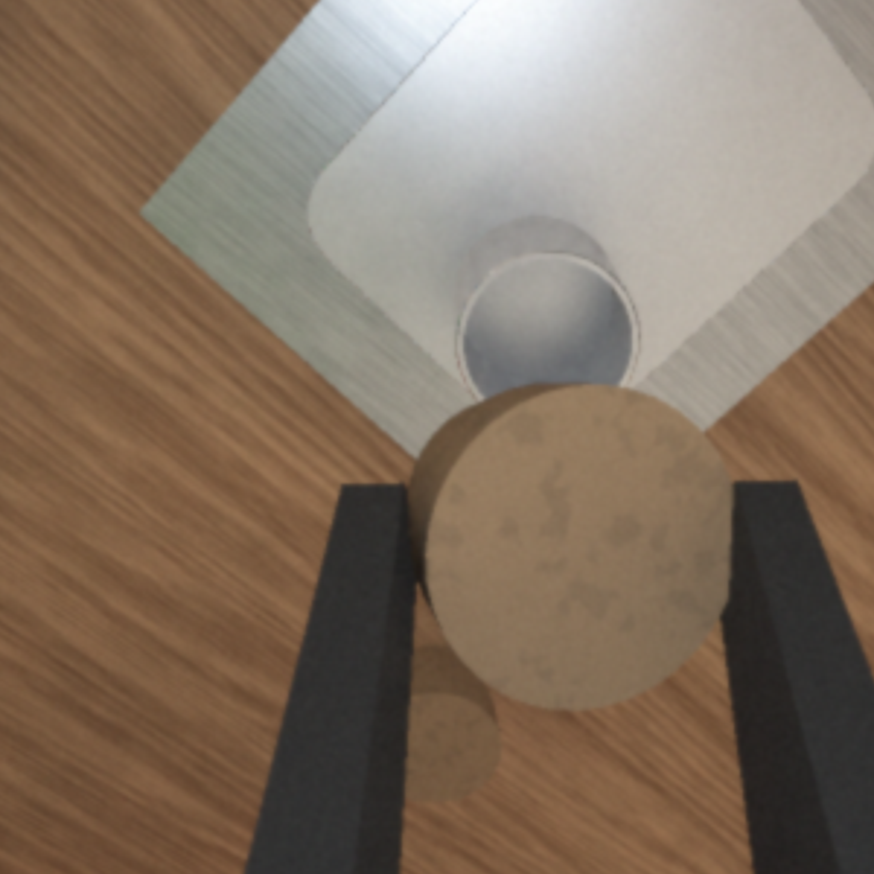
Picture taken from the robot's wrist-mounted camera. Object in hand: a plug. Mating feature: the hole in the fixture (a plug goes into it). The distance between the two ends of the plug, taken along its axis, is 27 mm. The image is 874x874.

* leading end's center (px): (512, 504)
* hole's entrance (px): (548, 344)
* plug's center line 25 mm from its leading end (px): (582, 548)
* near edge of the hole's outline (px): (530, 261)
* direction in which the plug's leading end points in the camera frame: [-0.30, -0.26, 0.92]
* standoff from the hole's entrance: 81.9 mm
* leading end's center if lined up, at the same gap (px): (608, 548)
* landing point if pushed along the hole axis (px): (483, 311)

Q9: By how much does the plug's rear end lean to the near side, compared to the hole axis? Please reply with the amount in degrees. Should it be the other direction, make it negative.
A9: 11

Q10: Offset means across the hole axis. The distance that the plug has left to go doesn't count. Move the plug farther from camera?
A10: Yes

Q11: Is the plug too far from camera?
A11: No
